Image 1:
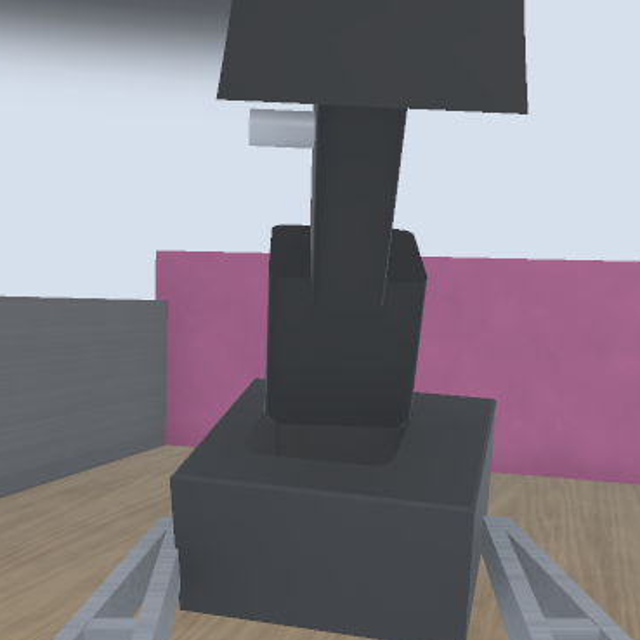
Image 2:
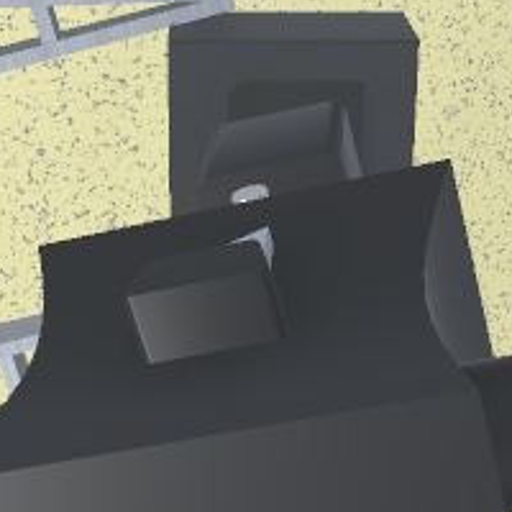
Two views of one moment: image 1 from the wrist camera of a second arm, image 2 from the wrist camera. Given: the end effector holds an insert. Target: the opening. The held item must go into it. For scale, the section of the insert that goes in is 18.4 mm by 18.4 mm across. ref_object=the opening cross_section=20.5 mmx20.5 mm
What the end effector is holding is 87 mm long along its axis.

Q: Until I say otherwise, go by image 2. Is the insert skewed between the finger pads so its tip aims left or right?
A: right
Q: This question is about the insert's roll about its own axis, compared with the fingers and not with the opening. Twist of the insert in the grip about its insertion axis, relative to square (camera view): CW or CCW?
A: CCW
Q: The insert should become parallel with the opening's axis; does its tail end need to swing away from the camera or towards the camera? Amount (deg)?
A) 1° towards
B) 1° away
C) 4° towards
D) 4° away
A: C
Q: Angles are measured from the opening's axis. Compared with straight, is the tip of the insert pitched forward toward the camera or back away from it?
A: The tip is pitched forward toward the camera.
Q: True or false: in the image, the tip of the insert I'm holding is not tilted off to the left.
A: True
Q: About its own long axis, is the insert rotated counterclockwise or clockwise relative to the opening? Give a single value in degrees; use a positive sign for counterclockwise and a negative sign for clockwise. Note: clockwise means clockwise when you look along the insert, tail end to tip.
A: 15
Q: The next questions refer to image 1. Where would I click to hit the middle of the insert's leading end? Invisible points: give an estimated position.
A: [335, 392]
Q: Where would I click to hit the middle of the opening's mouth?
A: [329, 427]
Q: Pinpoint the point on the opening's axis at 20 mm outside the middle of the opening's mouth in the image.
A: [329, 285]
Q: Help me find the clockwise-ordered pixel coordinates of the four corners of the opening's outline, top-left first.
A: [278, 393], [415, 405], [390, 468], [234, 451]
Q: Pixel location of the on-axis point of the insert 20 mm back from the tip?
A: [345, 248]
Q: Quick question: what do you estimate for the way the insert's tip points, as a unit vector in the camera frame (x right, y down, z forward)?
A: [-0.05, 0.86, 0.51]
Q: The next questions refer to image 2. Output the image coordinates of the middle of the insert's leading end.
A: [292, 172]
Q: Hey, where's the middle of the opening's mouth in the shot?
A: [300, 152]
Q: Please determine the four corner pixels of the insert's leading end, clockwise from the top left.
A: [214, 127], [340, 99], [369, 216], [247, 241]
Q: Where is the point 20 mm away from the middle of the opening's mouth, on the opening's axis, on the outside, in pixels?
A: [308, 198]
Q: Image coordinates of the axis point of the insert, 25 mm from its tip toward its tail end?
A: [280, 251]
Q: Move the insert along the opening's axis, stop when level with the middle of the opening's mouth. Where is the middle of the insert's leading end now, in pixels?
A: [290, 160]
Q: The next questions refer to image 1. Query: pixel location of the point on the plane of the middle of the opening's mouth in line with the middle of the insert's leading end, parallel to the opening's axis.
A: [335, 432]
